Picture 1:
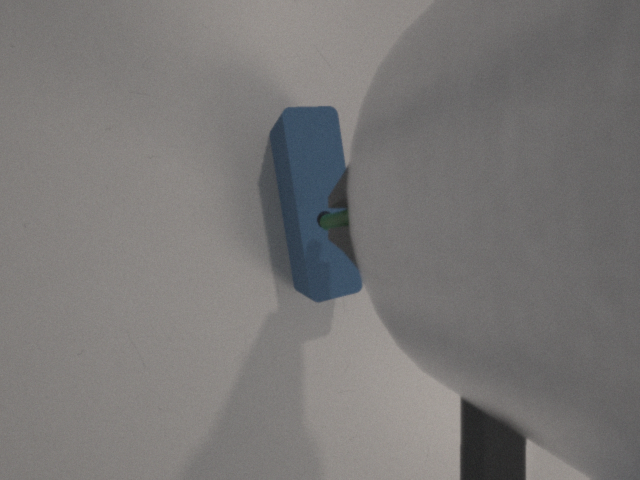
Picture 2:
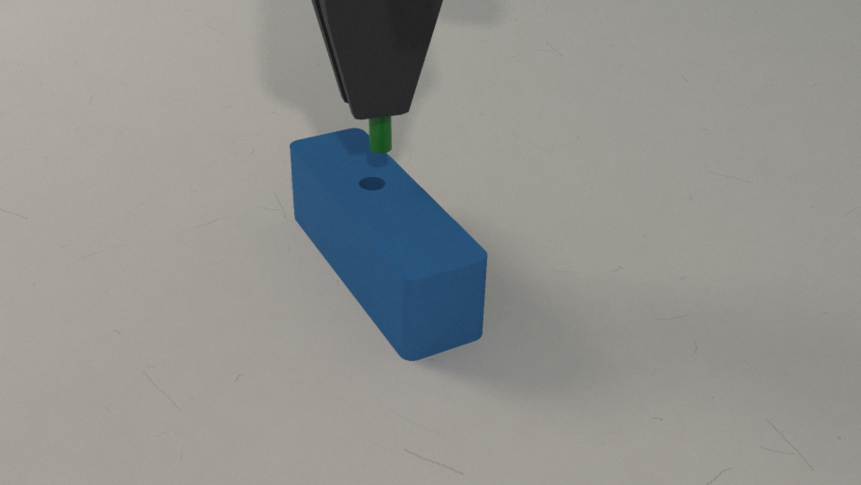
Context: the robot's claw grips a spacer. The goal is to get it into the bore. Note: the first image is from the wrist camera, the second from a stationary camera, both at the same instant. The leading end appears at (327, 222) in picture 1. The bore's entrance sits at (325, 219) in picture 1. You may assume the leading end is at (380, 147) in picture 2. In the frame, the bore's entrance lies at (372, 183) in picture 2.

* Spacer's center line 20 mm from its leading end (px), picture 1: (347, 218)
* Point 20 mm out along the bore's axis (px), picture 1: (341, 217)
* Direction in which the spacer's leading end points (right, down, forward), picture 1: [-0.37, 0.03, 0.93]
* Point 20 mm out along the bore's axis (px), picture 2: (371, 130)
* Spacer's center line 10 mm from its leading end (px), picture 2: (380, 121)
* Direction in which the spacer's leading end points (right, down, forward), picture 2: [-0.01, 0.80, 0.60]
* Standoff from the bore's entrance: 12.1 mm
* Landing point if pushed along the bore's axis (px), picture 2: (381, 179)
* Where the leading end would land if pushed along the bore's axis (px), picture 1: (318, 223)
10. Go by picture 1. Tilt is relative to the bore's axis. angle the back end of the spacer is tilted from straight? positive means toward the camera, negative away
-2°
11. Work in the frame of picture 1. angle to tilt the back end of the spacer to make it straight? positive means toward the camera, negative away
+2°
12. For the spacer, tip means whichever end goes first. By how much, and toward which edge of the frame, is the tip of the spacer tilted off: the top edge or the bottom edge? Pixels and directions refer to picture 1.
2° toward the bottom edge
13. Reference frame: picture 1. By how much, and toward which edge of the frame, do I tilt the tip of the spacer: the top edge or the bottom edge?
2° toward the top edge
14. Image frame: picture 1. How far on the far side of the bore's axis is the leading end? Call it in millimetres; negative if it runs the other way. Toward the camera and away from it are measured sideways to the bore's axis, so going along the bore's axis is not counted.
-3.9
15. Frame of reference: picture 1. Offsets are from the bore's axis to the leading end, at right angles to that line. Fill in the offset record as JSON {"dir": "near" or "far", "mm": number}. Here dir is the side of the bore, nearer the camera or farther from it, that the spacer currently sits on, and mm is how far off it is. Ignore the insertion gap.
{"dir": "near", "mm": 3.9}
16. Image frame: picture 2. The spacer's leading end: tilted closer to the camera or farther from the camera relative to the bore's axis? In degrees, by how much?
Farther, 3°
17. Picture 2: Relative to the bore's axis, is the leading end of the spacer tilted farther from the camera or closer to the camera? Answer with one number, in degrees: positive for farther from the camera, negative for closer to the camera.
3
